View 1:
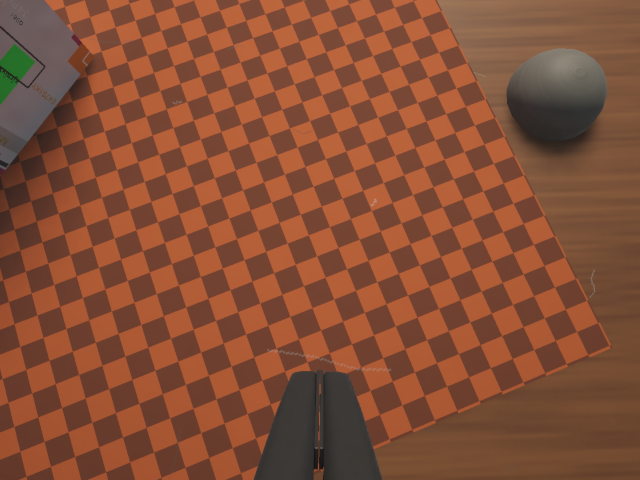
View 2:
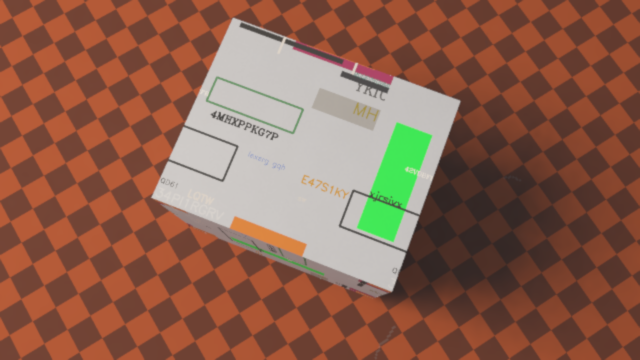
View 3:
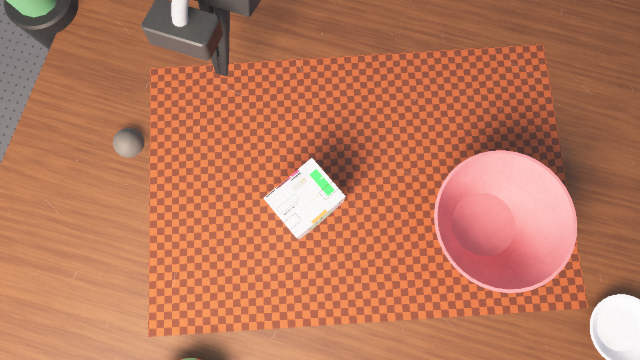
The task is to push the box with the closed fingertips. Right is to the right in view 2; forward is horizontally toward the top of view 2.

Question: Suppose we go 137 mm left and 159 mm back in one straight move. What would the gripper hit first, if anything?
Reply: The box
